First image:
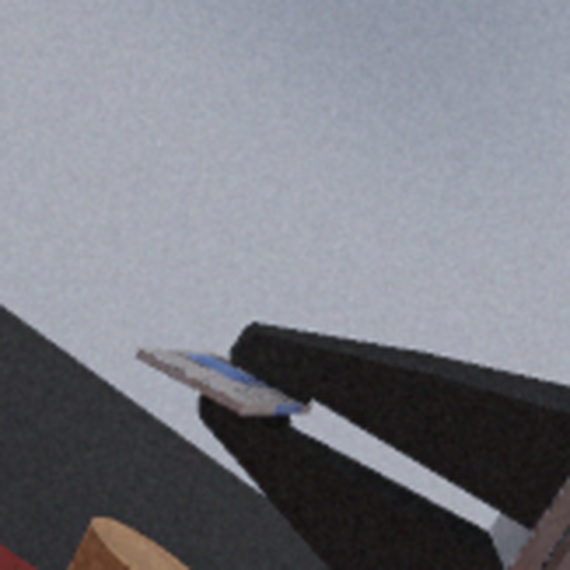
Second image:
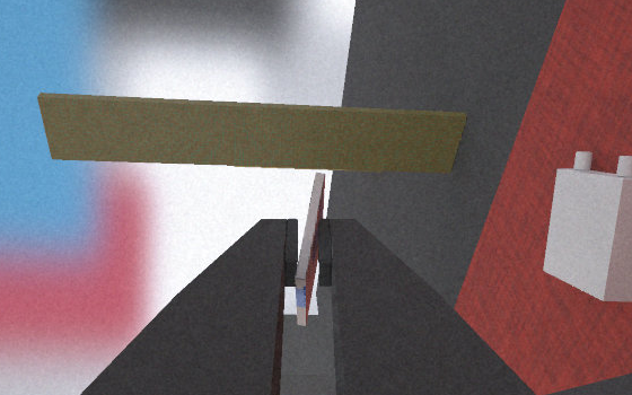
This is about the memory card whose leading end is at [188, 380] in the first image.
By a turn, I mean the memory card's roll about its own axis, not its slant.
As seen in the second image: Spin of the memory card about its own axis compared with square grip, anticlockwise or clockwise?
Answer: Clockwise
